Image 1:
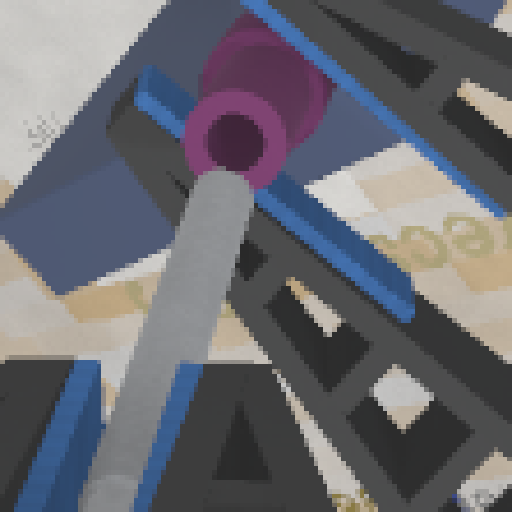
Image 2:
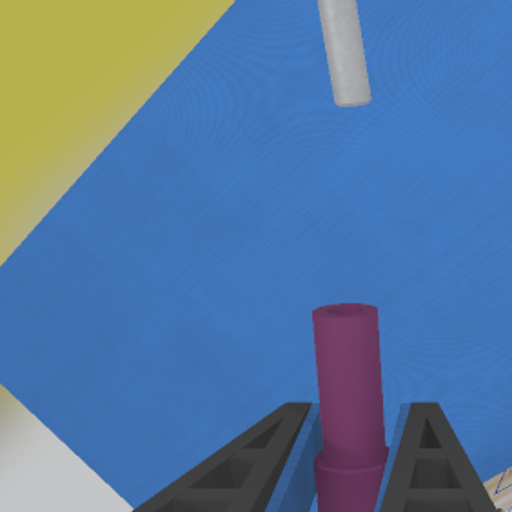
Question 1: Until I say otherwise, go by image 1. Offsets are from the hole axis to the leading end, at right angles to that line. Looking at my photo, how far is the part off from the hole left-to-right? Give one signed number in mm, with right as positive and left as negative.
+2.5 mm

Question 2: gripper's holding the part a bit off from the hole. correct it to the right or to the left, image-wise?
to the left

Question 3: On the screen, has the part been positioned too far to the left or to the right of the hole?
It has been positioned too far to the right.

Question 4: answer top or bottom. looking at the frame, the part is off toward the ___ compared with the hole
top

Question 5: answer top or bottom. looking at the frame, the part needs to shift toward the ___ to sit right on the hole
bottom

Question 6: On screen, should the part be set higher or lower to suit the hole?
lower

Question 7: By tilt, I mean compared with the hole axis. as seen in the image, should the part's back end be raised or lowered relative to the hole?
it should be raised.
